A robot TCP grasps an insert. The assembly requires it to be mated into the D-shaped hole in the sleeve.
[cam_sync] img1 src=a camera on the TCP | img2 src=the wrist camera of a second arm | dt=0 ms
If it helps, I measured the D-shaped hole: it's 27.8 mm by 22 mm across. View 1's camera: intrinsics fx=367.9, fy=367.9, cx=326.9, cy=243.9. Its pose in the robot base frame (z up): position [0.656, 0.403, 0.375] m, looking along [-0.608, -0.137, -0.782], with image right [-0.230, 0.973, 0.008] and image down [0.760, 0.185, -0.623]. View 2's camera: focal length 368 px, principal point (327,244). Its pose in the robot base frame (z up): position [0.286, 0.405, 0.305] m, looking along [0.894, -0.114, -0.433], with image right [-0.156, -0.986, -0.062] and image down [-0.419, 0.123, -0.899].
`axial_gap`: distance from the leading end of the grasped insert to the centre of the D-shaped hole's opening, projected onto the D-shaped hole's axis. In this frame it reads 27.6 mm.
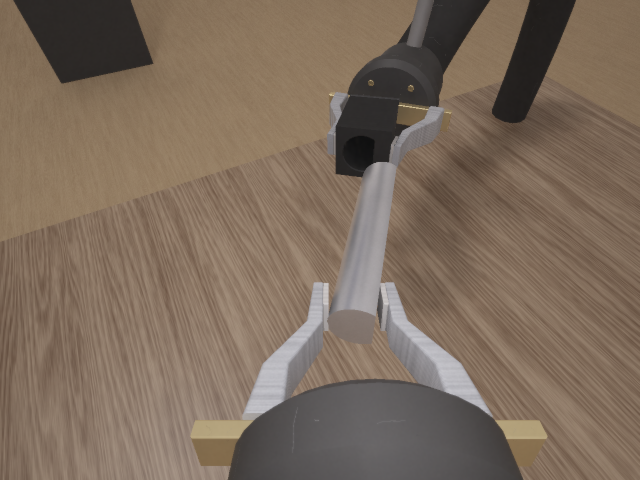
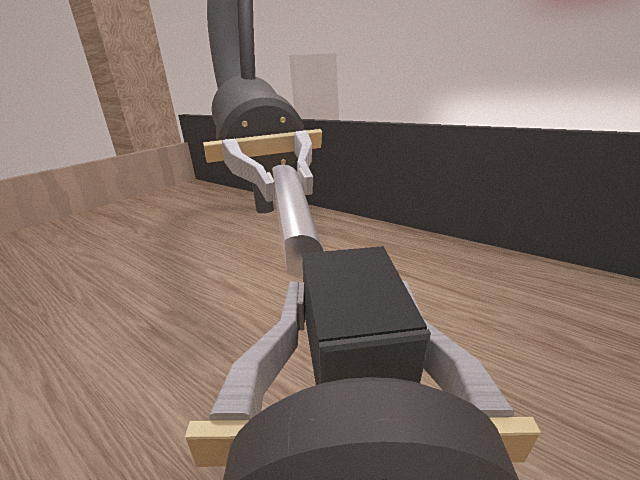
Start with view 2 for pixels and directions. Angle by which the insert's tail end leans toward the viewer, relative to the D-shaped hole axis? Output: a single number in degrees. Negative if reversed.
-0.9
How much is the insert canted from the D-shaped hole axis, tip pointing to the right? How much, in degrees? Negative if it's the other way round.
+1.4
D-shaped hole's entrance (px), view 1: (361,154)
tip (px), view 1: (382,179)
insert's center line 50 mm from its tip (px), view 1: (373,230)
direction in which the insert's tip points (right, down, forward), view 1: [0.21, -0.69, 0.69]
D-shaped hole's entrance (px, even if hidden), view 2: (342,282)
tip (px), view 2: (299,256)
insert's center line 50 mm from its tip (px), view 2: (290,216)
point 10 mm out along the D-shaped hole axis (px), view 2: (338,270)
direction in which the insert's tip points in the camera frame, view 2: [0.18, 0.51, -0.84]
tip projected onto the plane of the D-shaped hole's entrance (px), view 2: (305,287)
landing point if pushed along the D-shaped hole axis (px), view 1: (387,158)
